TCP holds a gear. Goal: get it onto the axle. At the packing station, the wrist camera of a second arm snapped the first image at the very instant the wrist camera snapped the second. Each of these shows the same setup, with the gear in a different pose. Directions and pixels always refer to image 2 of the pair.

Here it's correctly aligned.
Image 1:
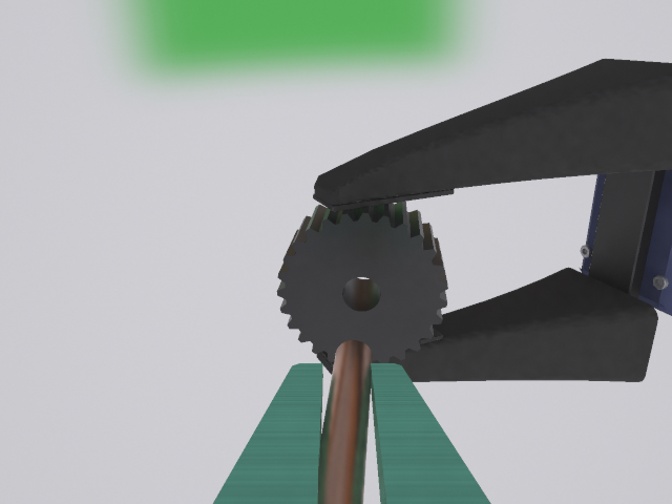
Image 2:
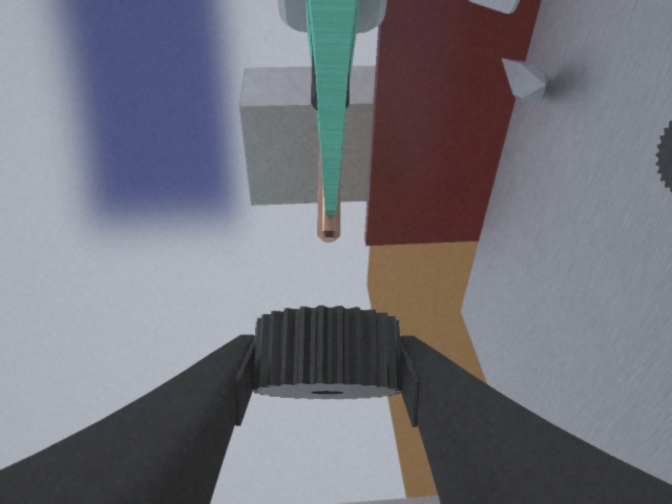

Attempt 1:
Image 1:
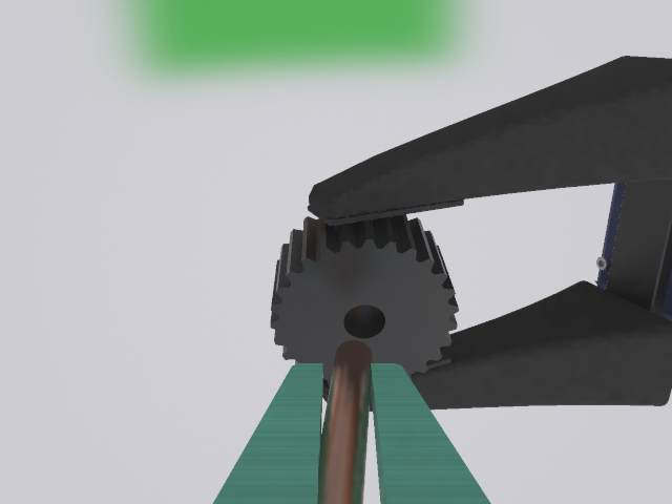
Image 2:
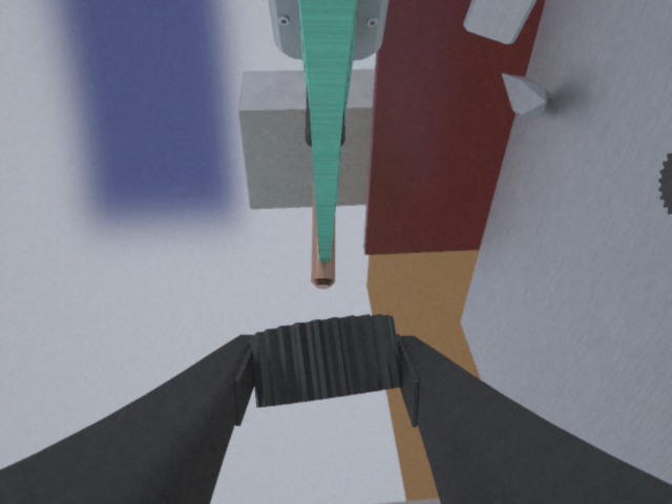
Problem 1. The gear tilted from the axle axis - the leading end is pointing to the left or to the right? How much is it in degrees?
left, 8°

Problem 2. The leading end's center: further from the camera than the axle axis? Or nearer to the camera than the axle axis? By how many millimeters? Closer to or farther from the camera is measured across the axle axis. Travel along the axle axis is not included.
nearer, 1.5 mm

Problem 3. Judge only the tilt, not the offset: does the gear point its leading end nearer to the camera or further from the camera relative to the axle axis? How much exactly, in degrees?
nearer, 6°

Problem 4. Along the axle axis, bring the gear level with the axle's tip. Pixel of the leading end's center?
(322, 285)
